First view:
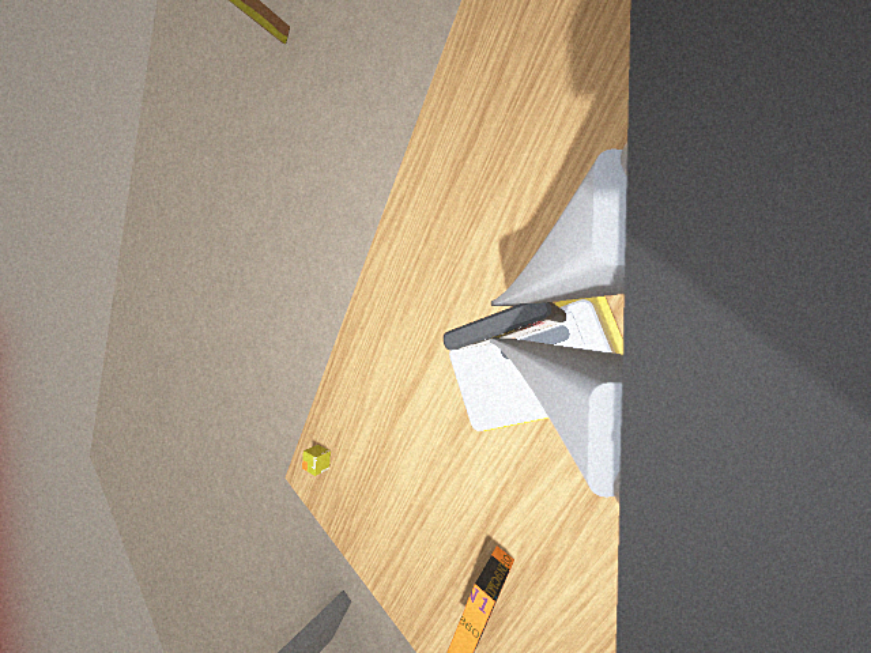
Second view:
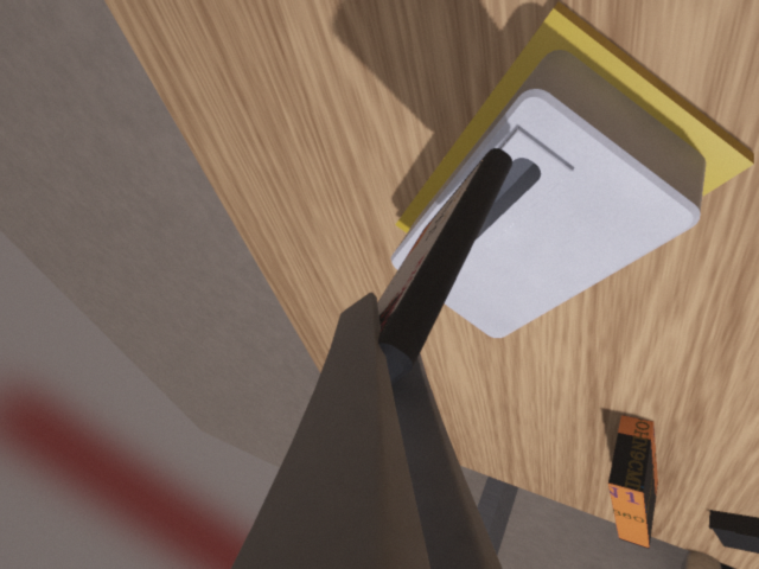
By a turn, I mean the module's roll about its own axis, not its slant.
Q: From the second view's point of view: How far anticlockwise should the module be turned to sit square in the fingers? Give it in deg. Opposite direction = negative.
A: -20.6
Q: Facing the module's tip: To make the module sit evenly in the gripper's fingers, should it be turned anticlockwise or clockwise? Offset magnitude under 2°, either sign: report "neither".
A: Anticlockwise
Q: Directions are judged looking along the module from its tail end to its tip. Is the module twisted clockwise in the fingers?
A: No
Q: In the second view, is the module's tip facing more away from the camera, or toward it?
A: Away
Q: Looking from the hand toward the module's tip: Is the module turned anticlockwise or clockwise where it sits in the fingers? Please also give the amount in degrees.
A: 20.6° anticlockwise
